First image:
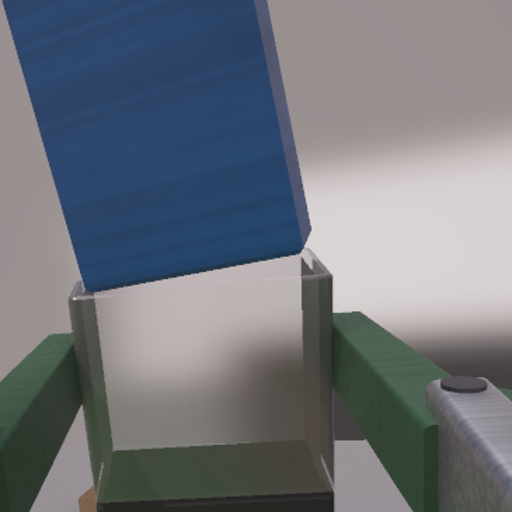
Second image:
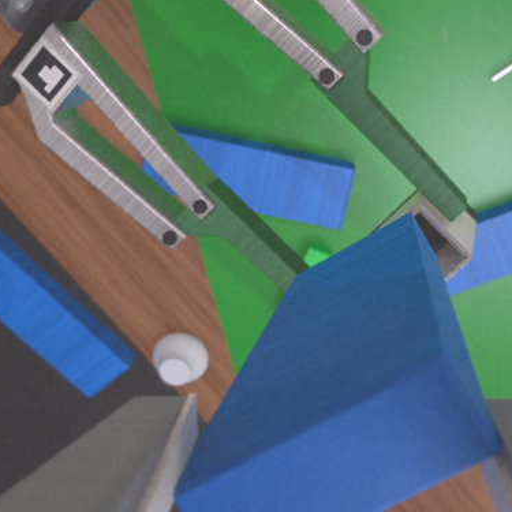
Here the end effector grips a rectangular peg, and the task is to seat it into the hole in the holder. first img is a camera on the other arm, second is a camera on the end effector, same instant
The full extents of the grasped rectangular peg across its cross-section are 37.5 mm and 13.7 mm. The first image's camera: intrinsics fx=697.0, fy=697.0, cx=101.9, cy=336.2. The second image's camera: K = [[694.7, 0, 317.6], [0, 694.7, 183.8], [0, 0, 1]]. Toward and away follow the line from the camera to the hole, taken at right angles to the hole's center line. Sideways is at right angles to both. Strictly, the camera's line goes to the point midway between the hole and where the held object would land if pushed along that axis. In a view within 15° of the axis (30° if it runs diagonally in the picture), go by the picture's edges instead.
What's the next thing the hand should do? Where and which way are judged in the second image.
Swing the rectangular peg's rear end 5° left and 8° farther from the camera, pivoting on its tip. Turn it 15° counterclockwise, as seen from its rear end. Move the rectangular peg 8.4 mm right and 2.0 mm farther from the camera. Then push it straight in.

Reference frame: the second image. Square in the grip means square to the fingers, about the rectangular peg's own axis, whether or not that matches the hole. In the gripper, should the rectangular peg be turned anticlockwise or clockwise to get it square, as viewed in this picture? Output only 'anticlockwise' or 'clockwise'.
clockwise

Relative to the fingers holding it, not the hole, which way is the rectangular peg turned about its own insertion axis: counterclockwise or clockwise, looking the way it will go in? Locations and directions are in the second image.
Counterclockwise
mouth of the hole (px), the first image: (195, 271)
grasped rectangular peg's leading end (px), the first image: (198, 265)
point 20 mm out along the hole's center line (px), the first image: (186, 161)
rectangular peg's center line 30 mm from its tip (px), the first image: (155, 88)
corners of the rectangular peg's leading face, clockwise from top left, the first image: (93, 292), (116, 275), (306, 237), (299, 254)
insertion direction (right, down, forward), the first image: [0.12, 0.94, 0.33]
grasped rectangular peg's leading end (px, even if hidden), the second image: (364, 264)
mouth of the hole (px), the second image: (388, 281)
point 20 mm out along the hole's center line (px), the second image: (377, 304)
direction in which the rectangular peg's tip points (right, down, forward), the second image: [0.10, -0.09, 0.99]
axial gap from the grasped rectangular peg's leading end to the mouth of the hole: 3.2 mm
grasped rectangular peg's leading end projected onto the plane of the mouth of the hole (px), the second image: (366, 261)
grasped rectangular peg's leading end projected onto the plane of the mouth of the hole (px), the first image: (199, 283)

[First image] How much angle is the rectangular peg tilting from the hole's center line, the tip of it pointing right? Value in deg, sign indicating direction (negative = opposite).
9

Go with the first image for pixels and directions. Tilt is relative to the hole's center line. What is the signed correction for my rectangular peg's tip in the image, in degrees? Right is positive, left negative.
-9°
